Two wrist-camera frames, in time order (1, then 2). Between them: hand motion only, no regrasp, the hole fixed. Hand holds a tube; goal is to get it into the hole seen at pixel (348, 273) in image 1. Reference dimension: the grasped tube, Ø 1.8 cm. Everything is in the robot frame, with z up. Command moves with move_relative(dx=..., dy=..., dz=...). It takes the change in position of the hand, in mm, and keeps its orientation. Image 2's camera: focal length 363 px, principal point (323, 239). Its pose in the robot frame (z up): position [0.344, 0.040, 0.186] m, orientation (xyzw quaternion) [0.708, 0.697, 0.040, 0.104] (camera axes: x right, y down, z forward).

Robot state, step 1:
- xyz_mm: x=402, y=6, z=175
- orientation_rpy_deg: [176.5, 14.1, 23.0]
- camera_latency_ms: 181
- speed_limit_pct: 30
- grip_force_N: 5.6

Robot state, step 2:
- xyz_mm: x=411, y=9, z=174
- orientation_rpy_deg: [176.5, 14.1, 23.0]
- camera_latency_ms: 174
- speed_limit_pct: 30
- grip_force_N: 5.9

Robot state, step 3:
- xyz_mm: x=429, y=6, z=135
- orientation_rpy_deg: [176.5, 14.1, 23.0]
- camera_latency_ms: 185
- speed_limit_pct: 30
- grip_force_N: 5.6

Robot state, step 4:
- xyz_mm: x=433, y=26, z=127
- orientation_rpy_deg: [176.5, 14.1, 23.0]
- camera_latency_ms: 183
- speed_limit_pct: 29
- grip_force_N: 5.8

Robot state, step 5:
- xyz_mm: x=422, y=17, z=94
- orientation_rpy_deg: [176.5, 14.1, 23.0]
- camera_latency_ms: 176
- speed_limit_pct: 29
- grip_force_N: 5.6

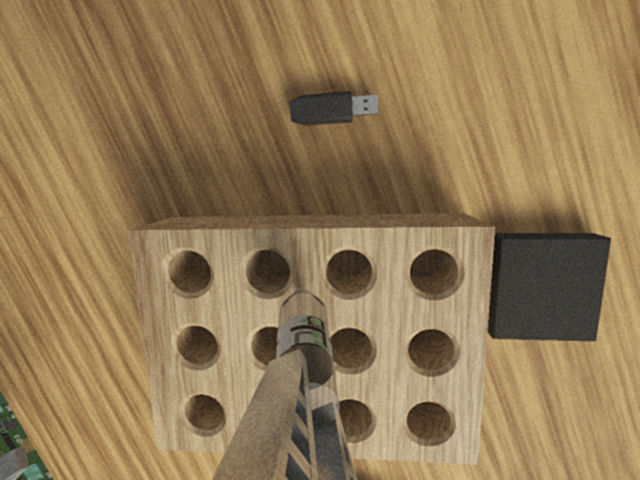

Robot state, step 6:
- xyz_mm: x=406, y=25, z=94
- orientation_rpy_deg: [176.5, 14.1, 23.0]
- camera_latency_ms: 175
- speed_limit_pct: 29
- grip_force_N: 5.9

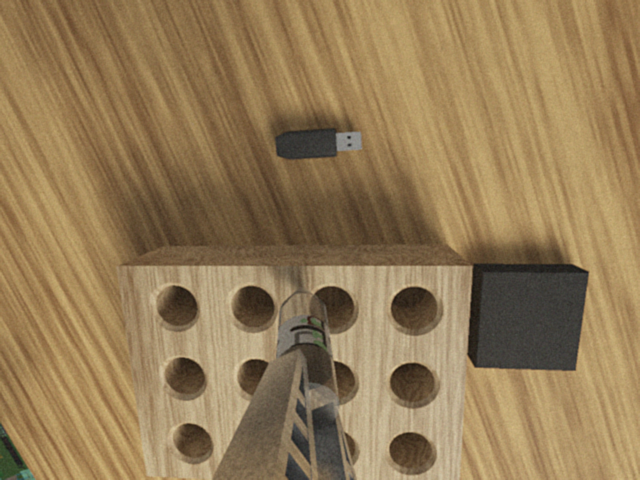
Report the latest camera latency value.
175 ms
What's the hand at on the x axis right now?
406
